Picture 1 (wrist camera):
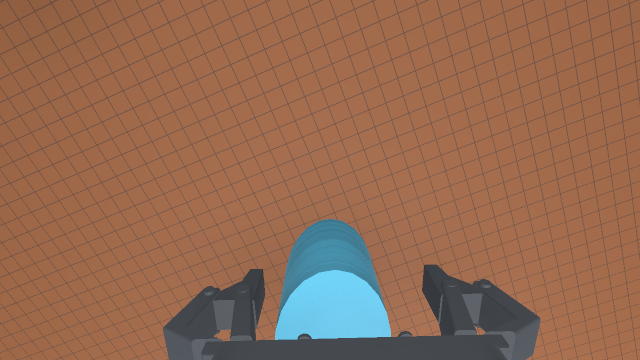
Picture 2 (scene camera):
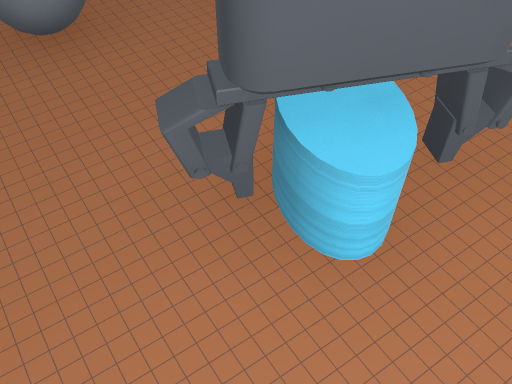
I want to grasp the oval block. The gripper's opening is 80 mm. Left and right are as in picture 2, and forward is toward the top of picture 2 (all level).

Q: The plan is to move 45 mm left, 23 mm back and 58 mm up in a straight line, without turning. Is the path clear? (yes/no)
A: no
